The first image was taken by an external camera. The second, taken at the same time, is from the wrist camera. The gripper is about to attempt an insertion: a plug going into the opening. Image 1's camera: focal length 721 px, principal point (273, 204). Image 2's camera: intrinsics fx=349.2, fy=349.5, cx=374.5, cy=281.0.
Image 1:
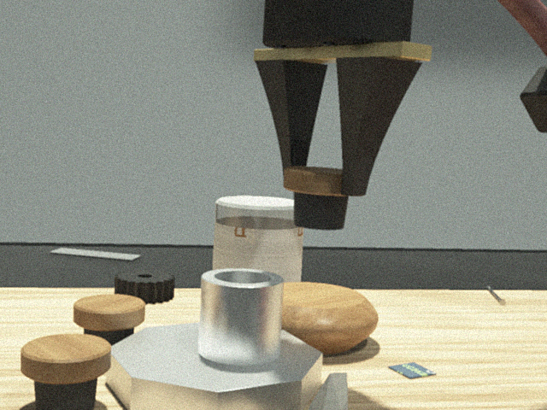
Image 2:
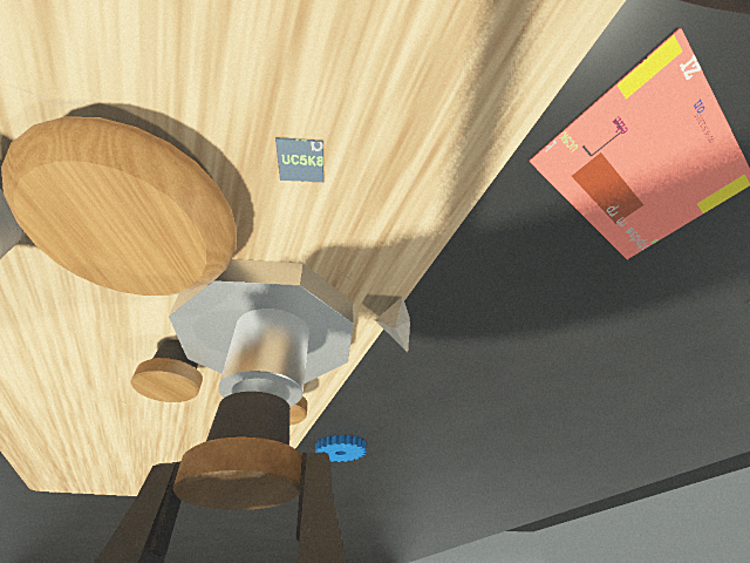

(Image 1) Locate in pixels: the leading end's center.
(318, 225)
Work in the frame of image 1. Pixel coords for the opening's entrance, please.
(242, 277)
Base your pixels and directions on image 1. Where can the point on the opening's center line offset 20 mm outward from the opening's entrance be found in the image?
(244, 232)
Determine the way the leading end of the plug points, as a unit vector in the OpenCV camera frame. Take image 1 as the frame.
[-0.06, 0.99, 0.13]
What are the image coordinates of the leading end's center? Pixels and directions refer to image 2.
(255, 408)
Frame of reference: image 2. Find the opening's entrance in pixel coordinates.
(261, 393)
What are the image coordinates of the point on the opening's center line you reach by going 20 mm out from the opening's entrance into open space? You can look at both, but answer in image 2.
(252, 439)
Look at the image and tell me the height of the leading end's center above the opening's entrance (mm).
23.0 mm
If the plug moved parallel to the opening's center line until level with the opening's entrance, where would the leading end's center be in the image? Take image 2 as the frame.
(267, 349)
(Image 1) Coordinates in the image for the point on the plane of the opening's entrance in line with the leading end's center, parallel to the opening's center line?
(315, 275)
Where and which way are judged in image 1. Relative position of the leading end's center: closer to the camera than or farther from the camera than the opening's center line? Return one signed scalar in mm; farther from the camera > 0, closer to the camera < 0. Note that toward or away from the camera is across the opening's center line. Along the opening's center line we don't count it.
11.8
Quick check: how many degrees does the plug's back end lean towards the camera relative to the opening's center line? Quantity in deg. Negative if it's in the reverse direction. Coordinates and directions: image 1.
1
